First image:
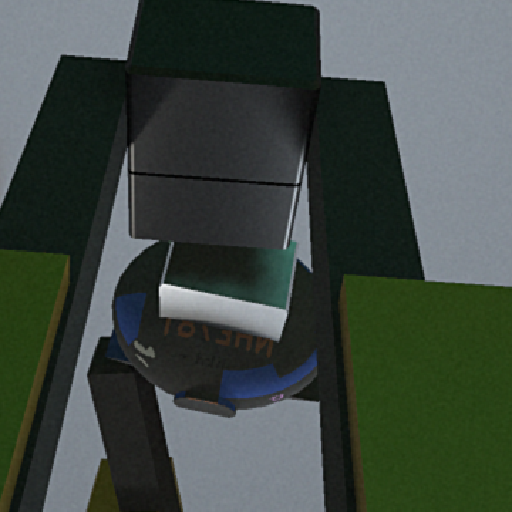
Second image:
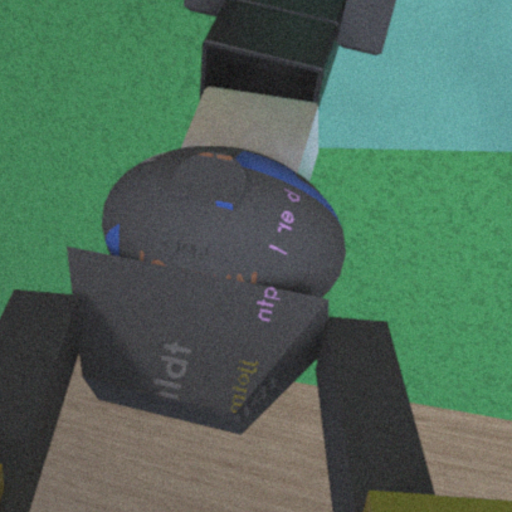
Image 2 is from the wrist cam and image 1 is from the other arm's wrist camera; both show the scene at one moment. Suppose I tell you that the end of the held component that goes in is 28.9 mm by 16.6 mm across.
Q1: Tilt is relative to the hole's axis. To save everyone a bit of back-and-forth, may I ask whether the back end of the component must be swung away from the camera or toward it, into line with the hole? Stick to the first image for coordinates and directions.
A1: Toward
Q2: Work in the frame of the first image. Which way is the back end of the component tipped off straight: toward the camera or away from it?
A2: The back end is tipped away from the camera.
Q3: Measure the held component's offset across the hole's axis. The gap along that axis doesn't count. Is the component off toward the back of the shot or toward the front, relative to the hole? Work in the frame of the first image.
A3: Toward the front
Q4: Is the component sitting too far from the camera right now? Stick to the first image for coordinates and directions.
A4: No
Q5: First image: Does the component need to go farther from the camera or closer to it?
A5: Farther from the camera, by 4 mm.
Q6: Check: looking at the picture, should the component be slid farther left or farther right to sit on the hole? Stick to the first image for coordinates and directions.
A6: Farther left
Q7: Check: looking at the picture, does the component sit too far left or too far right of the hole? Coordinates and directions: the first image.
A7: Too far right
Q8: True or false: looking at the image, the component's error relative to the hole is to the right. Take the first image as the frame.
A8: True
